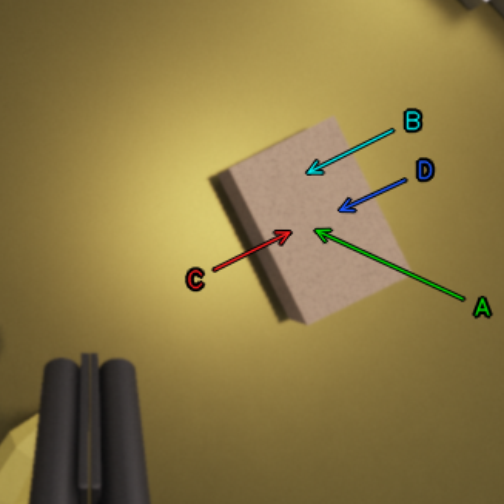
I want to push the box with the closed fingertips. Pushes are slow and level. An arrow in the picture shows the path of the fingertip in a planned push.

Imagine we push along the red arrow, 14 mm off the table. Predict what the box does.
It slides along with almost no turn.
